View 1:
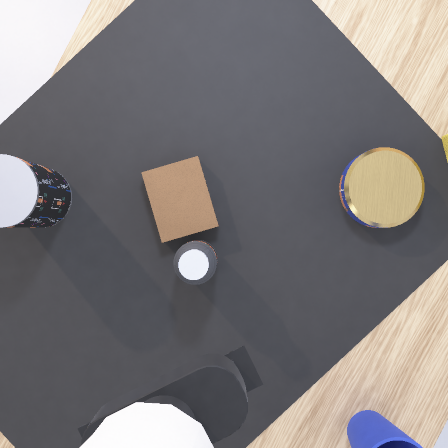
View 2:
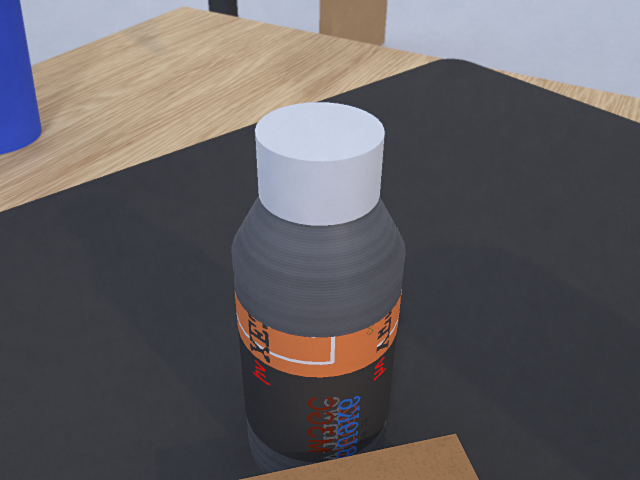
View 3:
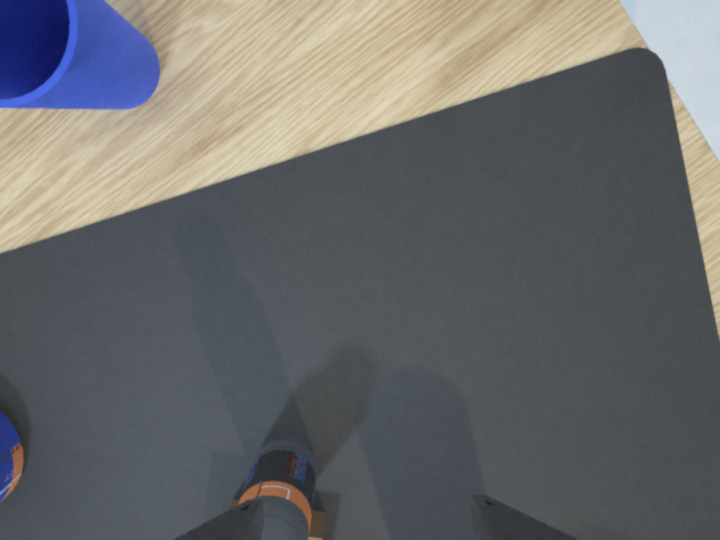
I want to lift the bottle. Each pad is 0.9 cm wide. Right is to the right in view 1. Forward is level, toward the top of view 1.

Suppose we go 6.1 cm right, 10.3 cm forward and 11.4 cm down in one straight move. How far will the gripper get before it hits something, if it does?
About 14.2 cm
